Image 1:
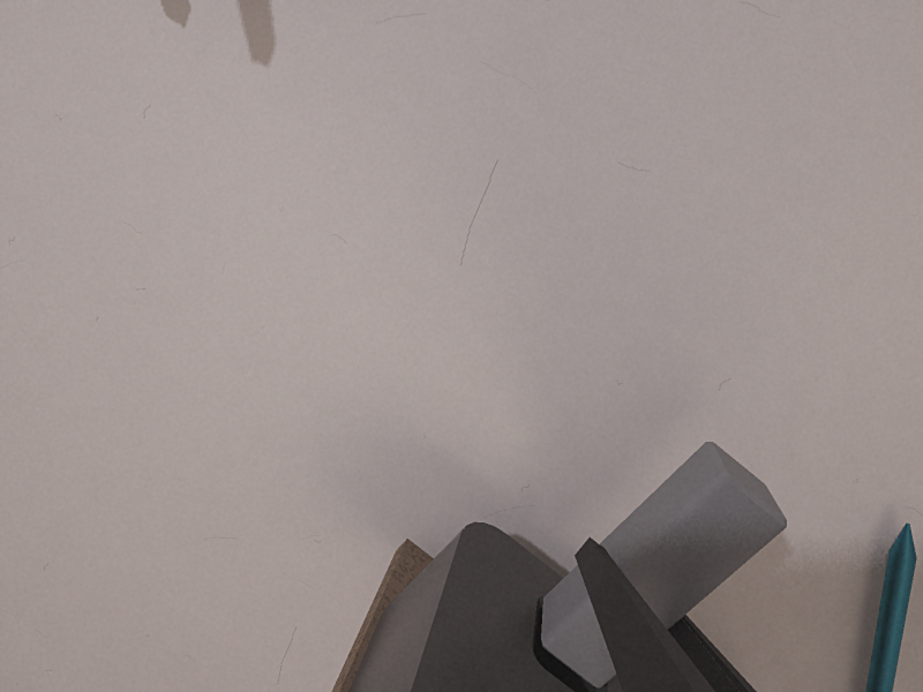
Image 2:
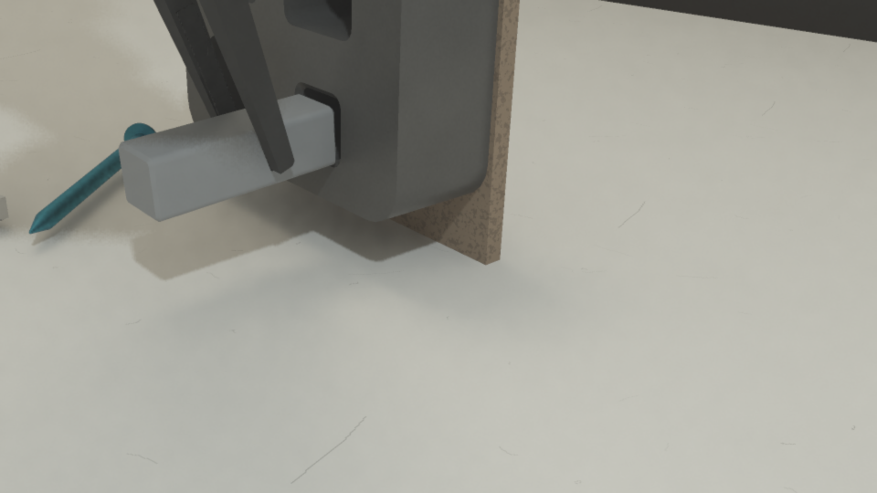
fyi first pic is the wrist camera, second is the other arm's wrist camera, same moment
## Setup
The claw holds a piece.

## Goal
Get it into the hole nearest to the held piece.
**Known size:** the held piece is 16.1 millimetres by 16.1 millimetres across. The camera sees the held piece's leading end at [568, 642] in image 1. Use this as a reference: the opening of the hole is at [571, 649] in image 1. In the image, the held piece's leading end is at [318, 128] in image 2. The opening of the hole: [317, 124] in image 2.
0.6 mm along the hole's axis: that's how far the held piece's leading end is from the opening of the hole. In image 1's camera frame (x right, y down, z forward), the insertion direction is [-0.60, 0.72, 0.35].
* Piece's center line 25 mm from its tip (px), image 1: [649, 568]
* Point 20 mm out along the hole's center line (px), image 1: [635, 595]
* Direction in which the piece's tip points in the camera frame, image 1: [-0.61, 0.74, 0.29]
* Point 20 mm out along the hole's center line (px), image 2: [253, 138]
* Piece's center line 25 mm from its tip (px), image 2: [237, 152]
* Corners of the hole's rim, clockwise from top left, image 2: [298, 86], [336, 101], [336, 163], [299, 146]
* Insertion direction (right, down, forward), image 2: [0.73, -0.26, 0.63]
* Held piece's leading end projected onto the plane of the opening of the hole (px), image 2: [320, 128]
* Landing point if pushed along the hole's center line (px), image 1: [566, 644]
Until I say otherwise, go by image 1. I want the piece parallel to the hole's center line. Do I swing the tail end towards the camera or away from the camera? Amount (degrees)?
3° towards
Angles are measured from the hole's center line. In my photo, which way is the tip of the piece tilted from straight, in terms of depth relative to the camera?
Toward the camera
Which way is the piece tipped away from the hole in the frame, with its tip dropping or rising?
dropping
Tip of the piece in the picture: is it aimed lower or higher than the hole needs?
lower
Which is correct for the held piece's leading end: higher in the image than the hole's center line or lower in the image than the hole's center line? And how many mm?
1.4 mm higher
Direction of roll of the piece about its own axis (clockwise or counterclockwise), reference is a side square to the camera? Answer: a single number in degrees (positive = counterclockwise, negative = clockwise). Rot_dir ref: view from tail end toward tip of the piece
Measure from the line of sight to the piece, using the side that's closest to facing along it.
+28
